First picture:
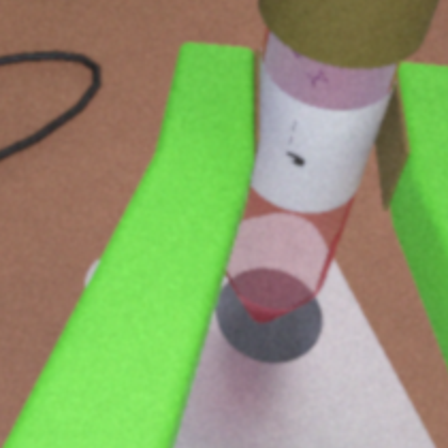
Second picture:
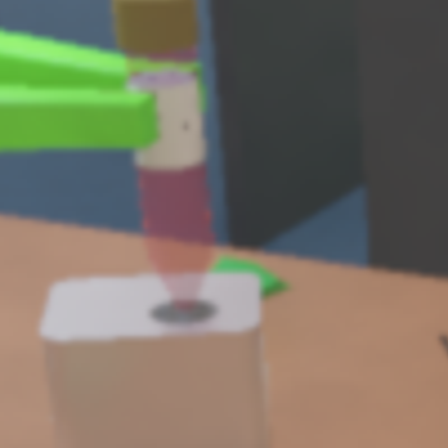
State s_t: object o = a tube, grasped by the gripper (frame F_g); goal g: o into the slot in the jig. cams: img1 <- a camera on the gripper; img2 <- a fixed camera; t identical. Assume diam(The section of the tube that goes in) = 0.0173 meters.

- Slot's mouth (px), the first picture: [269, 313]
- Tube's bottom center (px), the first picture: [261, 312]
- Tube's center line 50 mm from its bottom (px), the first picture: [312, 121]
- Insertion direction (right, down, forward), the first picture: [-0.08, 0.70, 0.71]
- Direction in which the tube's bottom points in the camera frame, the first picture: [-0.08, 0.69, 0.72]
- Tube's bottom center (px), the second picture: [186, 309]
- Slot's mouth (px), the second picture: [184, 311]
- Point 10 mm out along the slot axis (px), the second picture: [180, 276]
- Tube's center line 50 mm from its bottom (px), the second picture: [167, 124]
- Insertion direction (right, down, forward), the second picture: [0.01, 0.87, 0.50]
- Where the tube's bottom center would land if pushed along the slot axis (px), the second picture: [186, 310]
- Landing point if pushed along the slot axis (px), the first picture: [261, 312]
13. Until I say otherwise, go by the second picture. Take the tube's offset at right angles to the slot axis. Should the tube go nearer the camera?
Yes
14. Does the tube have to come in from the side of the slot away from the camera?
Yes
